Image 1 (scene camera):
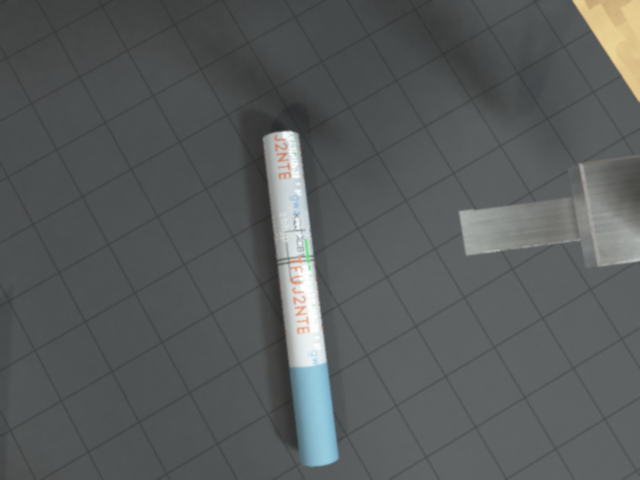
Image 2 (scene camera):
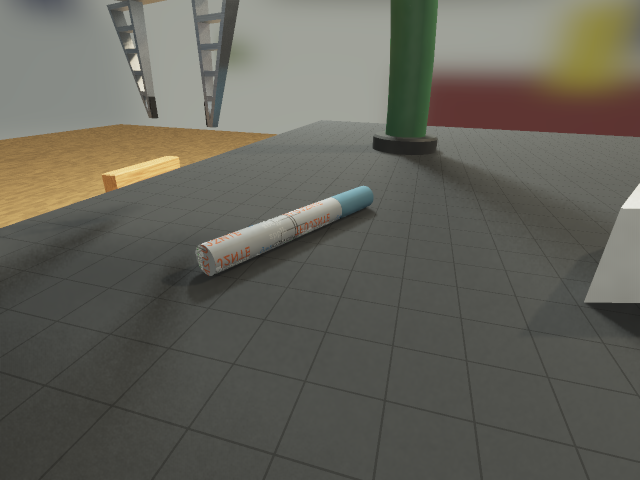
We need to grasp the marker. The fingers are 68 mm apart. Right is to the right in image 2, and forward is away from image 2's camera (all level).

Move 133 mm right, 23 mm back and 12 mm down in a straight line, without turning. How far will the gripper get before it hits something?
All the way
